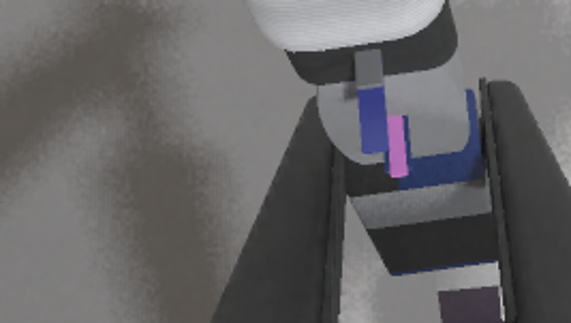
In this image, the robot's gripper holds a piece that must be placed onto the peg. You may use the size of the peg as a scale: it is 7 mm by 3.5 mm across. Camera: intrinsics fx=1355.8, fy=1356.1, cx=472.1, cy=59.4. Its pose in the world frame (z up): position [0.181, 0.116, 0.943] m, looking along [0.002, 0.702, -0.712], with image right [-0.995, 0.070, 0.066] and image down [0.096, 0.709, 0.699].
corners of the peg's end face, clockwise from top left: (435, 268), (496, 262), (498, 285), (437, 291)
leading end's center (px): (444, 228)

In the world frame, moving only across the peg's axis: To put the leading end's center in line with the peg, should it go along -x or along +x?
-x

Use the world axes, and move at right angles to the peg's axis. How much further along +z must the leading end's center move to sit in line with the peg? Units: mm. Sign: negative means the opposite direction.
0.0

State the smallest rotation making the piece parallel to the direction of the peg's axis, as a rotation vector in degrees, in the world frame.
[23, 0, -4]

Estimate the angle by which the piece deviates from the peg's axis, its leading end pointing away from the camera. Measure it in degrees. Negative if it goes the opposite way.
23

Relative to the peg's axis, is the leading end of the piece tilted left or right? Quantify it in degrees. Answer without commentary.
right, 5°

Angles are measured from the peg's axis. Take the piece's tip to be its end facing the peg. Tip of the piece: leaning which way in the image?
Right

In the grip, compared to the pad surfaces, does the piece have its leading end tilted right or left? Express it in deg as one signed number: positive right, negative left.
6
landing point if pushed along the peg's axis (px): (450, 278)

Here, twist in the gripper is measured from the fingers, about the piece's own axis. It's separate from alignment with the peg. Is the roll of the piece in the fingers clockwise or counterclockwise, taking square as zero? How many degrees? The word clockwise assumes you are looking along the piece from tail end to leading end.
counterclockwise, 2°
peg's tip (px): (467, 276)
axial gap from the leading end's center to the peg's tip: 8.2 mm

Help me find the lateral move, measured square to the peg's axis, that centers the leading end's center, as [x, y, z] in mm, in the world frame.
[-1.9, 0.0, 0.0]

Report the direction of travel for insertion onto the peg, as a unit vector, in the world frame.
[0.00, 1.00, 0.10]
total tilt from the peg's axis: 24°
